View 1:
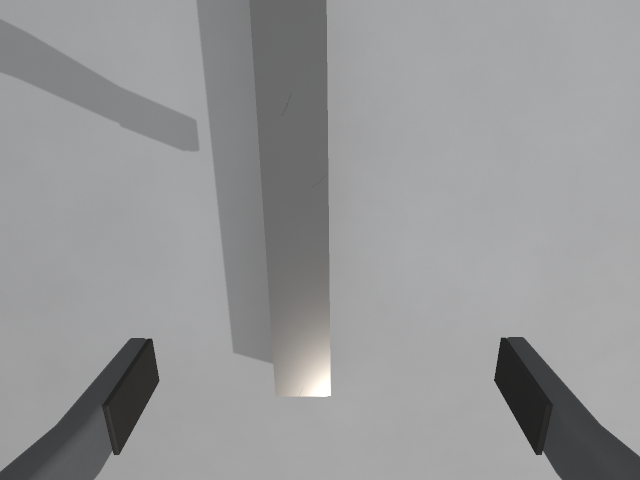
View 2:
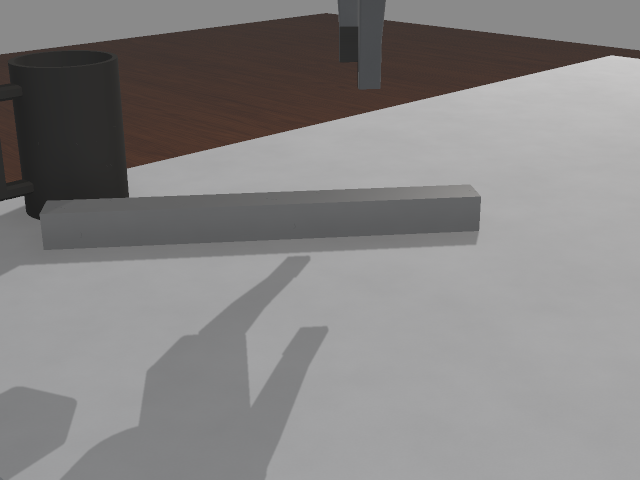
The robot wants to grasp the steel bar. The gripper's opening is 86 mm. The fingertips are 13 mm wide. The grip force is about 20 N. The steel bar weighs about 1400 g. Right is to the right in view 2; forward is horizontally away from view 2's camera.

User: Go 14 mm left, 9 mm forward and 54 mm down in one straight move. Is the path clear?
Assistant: Yes
